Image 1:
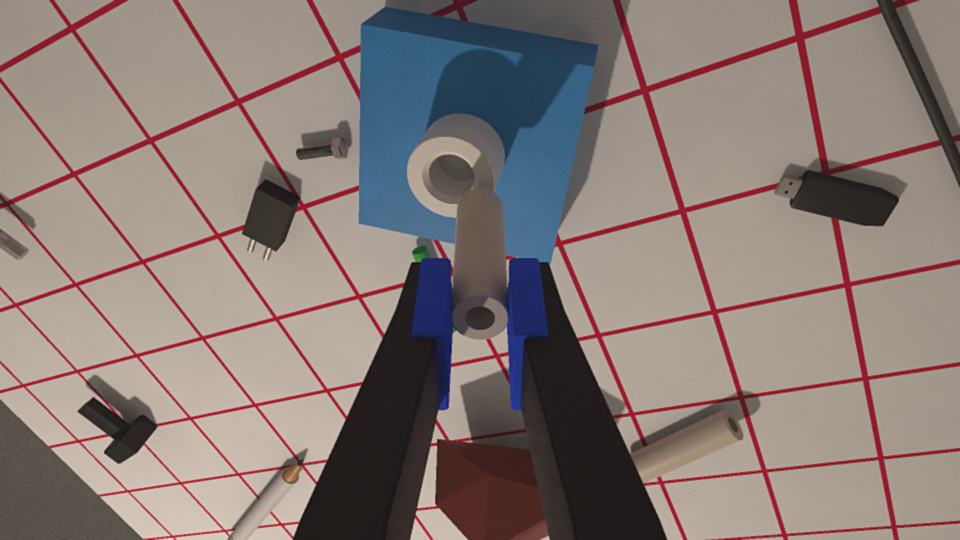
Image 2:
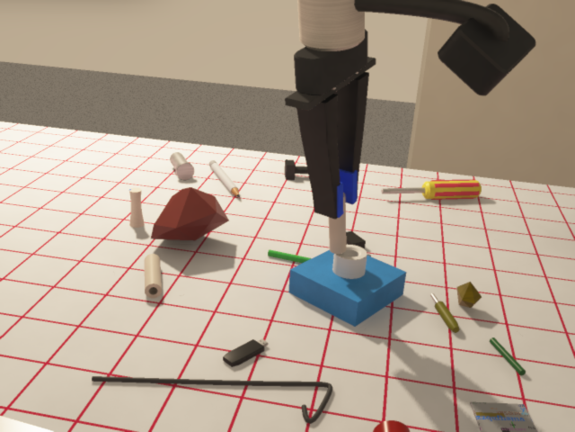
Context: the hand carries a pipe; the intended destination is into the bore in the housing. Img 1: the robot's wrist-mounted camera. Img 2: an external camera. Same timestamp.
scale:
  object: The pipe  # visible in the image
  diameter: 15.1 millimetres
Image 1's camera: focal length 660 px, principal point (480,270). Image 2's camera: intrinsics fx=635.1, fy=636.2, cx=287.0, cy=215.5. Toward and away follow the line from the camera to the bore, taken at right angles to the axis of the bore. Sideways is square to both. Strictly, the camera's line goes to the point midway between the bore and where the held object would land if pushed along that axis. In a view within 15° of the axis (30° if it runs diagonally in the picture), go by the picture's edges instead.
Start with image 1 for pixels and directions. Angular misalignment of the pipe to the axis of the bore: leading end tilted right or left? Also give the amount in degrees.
left, 11°

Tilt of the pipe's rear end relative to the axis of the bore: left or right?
right

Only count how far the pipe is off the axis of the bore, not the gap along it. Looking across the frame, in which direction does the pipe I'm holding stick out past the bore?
To the right.

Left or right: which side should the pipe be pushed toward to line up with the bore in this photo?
left

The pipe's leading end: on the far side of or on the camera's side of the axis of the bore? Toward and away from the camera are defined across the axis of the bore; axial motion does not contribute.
far side
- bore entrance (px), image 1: (450,178)
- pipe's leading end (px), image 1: (479,208)
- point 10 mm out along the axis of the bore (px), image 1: (442,192)
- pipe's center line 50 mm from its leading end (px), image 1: (479,301)
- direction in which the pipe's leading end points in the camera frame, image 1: [0.00, -0.57, 0.82]
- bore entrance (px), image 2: (350,251)
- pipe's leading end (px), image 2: (337,248)
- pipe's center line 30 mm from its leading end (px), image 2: (337,221)
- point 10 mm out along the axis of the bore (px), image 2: (351,242)
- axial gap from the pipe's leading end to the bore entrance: 4.8 mm
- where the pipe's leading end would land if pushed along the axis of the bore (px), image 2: (337,253)
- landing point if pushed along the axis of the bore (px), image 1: (482,202)
